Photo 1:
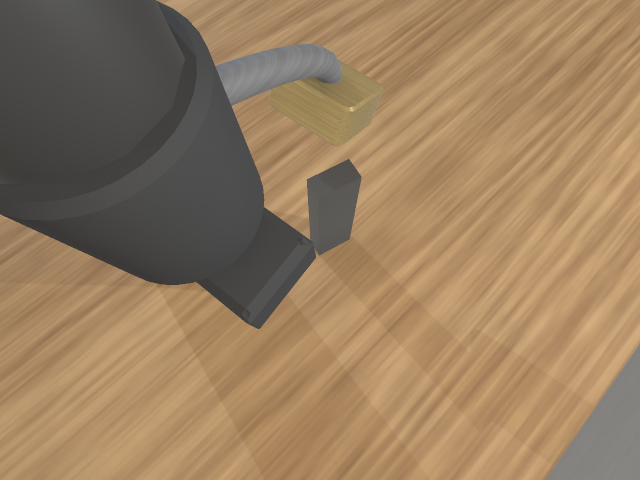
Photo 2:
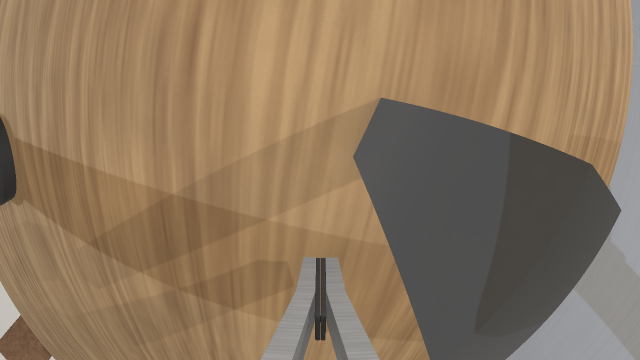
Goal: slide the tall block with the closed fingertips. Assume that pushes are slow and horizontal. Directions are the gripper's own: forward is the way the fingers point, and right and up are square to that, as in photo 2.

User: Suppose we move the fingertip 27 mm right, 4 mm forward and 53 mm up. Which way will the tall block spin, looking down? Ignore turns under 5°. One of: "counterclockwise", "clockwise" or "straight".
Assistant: counterclockwise

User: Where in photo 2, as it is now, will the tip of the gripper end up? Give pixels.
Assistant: [390, 165]

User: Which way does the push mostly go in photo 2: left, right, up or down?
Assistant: up

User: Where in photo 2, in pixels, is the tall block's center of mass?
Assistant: [420, 168]

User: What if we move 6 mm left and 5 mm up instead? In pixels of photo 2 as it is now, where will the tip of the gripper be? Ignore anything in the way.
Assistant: [308, 264]
